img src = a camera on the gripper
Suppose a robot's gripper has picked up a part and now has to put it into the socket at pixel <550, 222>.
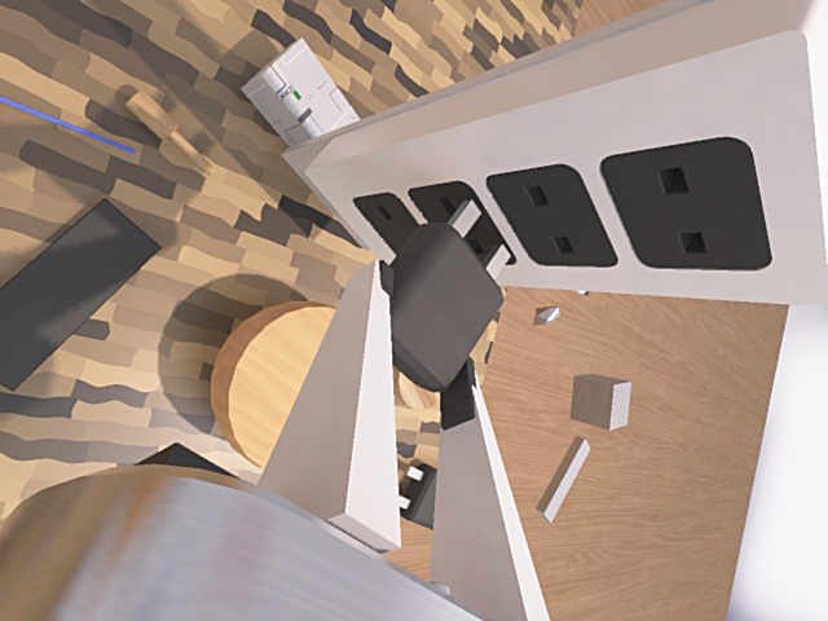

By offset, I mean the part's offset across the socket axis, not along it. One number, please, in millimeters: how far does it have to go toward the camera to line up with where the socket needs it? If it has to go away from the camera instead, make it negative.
+18.4 mm

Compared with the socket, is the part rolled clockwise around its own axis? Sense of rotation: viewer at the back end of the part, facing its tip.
No

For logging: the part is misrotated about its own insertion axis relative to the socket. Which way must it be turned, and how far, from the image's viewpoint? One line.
clockwise 3 degrees

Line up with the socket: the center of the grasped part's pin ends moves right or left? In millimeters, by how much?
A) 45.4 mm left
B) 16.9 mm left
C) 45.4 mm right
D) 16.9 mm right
D

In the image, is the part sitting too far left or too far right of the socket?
Left

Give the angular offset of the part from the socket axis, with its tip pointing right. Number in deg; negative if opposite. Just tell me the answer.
2

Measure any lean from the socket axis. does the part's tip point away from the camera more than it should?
no

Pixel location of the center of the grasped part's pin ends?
(488, 228)

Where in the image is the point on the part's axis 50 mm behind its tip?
(413, 335)

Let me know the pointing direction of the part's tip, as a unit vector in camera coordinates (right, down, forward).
[0.56, -0.78, 0.30]

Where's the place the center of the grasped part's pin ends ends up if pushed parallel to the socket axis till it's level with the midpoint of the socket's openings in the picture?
(491, 224)

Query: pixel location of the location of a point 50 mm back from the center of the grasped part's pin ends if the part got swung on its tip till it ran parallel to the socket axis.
(417, 335)
